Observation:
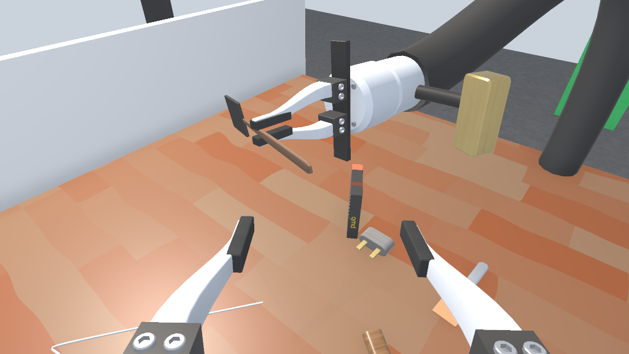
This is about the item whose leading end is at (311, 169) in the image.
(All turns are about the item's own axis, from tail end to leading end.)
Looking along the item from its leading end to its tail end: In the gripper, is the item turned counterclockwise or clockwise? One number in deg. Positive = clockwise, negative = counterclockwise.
-8
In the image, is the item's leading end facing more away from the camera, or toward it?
toward
